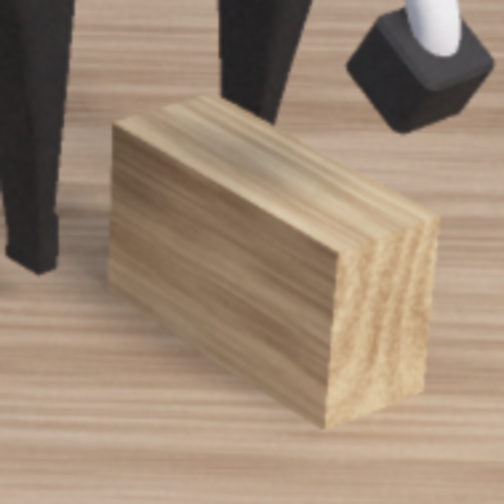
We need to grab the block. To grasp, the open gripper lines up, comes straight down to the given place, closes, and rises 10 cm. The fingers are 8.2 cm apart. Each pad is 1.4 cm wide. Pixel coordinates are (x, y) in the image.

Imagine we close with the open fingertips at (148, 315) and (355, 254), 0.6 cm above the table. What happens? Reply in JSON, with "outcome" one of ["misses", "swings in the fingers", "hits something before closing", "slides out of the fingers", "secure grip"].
{"outcome": "secure grip"}
